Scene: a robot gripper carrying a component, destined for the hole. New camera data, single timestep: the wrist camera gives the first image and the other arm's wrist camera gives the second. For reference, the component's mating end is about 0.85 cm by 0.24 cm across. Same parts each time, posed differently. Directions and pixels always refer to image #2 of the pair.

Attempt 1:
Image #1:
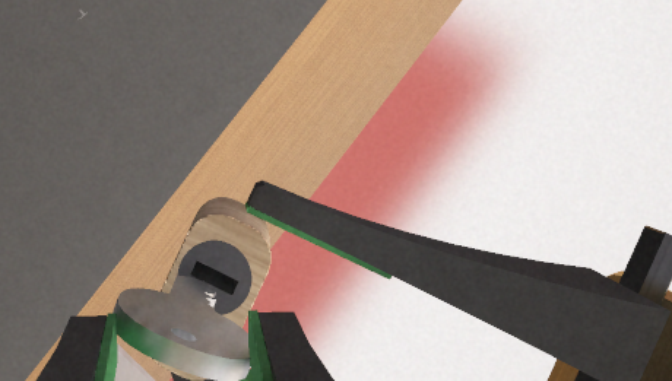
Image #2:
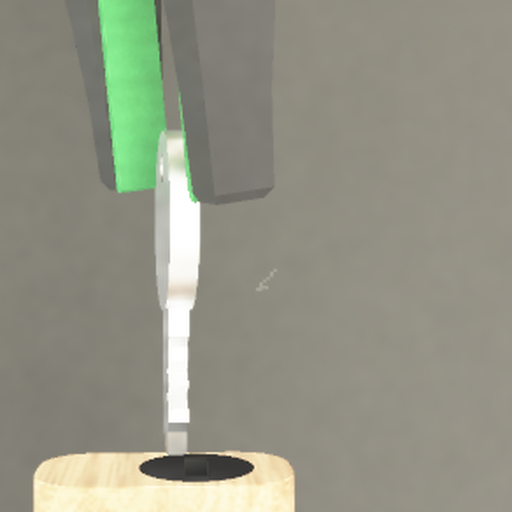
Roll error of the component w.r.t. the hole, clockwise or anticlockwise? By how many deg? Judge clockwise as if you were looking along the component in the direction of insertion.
5° anticlockwise
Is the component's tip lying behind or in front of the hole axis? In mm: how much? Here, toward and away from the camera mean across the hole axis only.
2.5 mm behind
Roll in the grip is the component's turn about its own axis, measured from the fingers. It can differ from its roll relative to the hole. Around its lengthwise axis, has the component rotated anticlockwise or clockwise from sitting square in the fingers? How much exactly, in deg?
21° clockwise
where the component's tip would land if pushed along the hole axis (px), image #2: (175, 462)
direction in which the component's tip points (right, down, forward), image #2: [0.00, 1.00, -0.03]

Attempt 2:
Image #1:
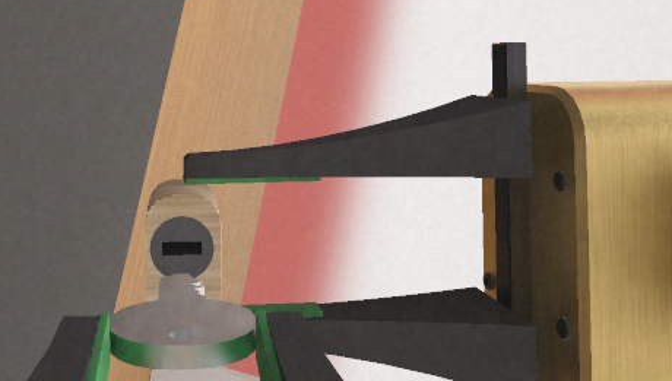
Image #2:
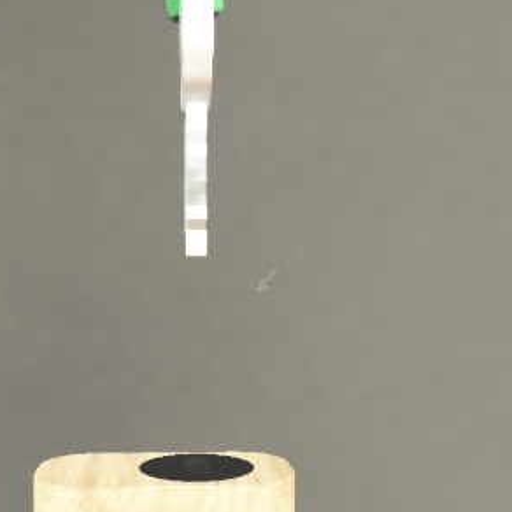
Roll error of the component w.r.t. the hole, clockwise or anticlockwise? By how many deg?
0°
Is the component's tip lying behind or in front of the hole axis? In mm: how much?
0.0 mm
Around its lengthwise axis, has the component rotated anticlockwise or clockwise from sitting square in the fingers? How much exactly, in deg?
0°
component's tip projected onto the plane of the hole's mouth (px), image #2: (196, 467)
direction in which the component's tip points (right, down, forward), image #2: [0.00, 1.00, -0.03]

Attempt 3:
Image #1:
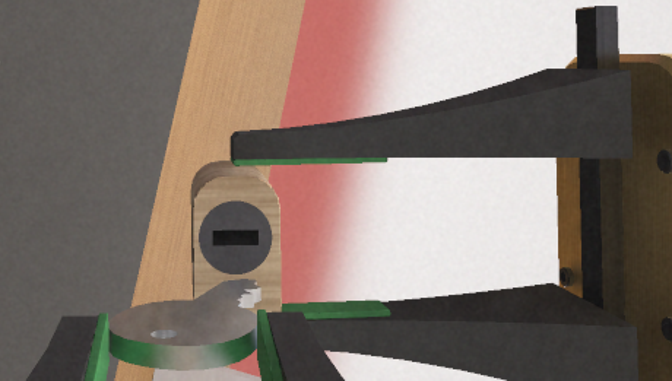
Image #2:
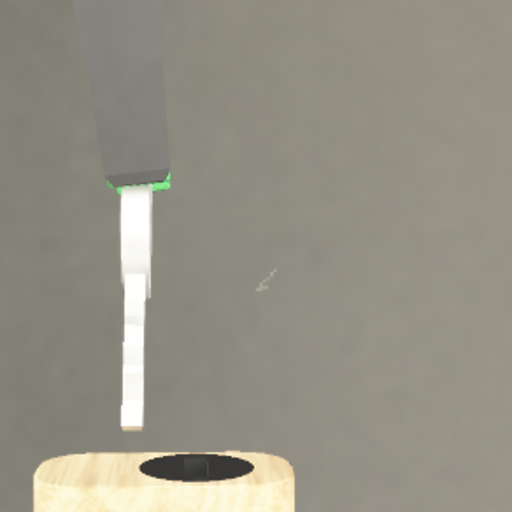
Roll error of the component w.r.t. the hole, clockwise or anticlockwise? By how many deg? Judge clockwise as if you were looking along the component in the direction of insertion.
0°
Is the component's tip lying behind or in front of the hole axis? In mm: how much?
2.4 mm in front
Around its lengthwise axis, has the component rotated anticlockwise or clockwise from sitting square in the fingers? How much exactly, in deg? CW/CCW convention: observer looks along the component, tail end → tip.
0°
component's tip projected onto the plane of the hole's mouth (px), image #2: (132, 472)
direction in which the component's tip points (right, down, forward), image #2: [0.00, 0.89, -0.45]
